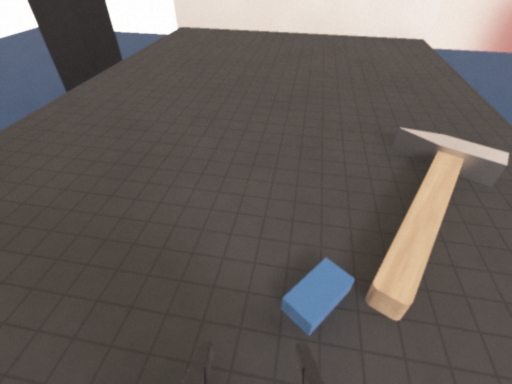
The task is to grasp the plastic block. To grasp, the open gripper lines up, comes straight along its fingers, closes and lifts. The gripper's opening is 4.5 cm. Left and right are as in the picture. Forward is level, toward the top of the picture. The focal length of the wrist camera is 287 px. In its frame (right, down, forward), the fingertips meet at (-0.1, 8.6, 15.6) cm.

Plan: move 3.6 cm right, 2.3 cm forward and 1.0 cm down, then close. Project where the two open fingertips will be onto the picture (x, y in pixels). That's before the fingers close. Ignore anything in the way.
(276, 317) and (347, 318)

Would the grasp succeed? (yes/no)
no

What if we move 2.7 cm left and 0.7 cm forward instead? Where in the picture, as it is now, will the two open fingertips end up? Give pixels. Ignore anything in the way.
(166, 337) and (246, 338)

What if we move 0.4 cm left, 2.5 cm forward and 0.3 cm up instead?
(210, 304) and (285, 304)
